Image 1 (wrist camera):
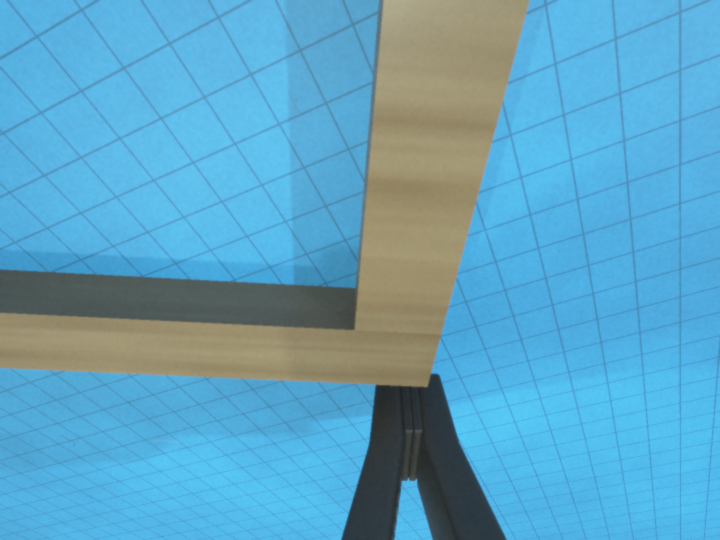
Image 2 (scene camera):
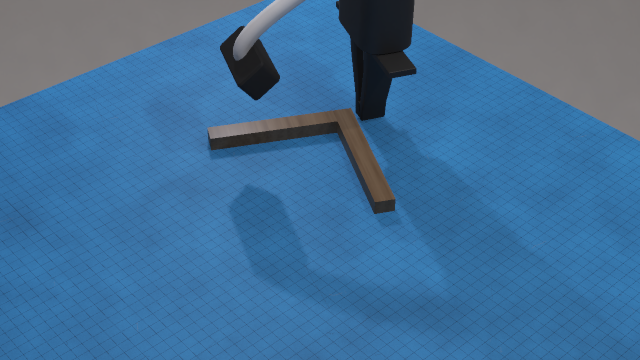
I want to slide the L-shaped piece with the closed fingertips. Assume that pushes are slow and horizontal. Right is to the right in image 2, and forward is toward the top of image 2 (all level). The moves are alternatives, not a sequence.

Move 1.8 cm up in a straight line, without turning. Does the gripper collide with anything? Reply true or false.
false

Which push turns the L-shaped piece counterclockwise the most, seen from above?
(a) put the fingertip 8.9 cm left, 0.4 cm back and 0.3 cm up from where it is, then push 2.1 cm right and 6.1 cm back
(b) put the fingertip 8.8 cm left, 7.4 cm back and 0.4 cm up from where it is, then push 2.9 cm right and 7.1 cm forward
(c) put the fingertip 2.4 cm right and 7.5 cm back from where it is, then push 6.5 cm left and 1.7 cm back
(a)

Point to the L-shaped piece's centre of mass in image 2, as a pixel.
[319, 144]

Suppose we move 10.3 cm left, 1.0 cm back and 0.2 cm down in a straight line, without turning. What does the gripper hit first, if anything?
The L-shaped piece

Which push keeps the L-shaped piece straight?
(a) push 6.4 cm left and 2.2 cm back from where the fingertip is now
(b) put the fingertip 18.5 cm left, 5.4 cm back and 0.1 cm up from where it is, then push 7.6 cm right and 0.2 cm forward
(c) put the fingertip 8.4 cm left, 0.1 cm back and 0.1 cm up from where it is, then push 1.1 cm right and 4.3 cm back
(b)

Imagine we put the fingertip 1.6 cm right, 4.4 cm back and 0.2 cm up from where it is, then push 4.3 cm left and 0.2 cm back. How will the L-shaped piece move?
It slides along with almost no turn.

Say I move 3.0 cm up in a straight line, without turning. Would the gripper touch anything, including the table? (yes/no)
no

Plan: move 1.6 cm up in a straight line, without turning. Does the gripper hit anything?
No

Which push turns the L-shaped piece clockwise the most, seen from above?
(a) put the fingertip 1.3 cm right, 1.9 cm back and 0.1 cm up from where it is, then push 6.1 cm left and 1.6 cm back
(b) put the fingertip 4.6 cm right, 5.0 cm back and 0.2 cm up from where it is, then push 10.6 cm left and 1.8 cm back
(b)

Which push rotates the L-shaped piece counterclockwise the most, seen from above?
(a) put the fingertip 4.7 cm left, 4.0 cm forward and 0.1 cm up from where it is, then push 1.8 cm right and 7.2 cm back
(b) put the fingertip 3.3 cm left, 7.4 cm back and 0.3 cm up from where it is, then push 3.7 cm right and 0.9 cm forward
(b)
